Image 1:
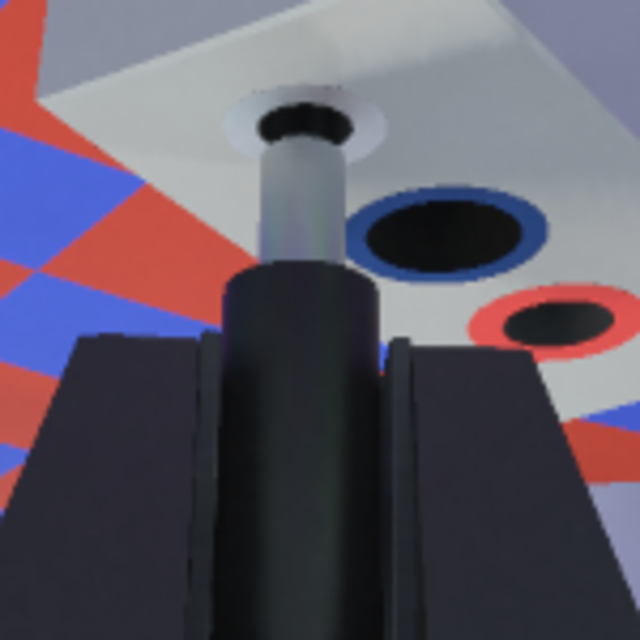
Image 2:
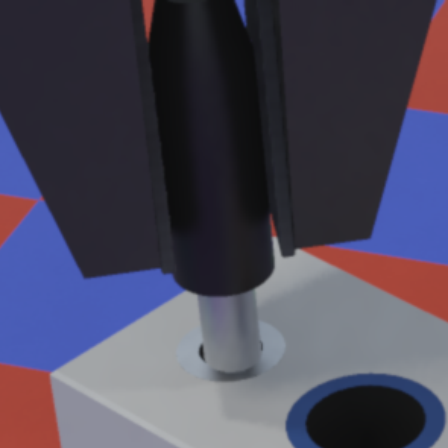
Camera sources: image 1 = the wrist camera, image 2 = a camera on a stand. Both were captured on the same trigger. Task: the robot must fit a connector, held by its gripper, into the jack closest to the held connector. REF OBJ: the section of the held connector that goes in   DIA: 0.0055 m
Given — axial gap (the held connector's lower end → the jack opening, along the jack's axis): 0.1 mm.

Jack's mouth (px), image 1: x=305, y=128
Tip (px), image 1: x=303, y=148
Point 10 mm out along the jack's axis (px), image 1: x=303, y=262
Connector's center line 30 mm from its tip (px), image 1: x=296, y=578
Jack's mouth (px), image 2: x=230, y=349
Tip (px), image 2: x=233, y=361
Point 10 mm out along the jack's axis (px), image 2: x=221, y=264
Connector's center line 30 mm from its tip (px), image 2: x=204, y=92
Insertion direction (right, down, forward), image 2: [0.03, 0.79, 0.62]
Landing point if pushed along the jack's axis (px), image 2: x=234, y=363
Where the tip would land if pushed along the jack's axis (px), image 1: x=303, y=146

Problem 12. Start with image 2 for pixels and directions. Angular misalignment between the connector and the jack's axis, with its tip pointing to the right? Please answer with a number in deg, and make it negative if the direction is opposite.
0.0

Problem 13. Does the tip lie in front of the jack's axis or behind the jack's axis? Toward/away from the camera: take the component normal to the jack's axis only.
In front

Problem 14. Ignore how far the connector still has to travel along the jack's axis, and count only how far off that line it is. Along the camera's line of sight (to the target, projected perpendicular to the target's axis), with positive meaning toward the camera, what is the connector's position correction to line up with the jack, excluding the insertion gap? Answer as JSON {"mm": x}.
{"mm": -2.3}

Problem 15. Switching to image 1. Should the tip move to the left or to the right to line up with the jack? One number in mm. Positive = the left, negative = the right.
-0.1

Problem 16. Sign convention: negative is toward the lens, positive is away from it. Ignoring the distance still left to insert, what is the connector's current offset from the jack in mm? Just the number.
2.3

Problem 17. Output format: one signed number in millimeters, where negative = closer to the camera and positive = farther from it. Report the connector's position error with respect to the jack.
2.3
